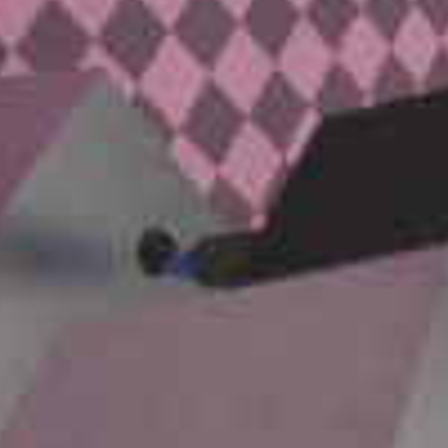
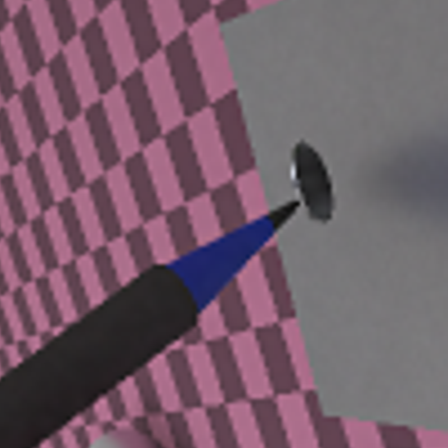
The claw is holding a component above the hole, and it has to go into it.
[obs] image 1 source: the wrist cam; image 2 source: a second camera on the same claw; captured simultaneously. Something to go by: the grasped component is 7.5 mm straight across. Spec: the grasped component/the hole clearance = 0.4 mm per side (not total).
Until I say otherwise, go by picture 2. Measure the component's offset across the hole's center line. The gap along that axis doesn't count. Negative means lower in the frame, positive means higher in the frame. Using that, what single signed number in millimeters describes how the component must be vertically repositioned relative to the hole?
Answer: +1 mm

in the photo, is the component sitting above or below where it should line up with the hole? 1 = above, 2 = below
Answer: 2

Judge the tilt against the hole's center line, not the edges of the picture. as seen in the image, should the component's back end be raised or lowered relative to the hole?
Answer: it should be raised.

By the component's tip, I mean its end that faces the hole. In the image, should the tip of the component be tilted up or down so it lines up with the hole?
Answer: down

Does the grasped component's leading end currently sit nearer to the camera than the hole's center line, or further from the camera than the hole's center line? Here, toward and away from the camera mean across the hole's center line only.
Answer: nearer
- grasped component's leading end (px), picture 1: (159, 268)
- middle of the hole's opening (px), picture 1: (159, 252)
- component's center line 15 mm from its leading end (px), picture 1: (204, 263)
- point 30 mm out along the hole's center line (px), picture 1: (299, 258)
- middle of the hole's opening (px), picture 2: (311, 184)
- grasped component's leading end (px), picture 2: (297, 202)
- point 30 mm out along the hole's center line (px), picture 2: (57, 270)
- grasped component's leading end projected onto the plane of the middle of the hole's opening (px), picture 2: (329, 191)
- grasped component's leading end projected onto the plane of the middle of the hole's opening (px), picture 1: (143, 267)
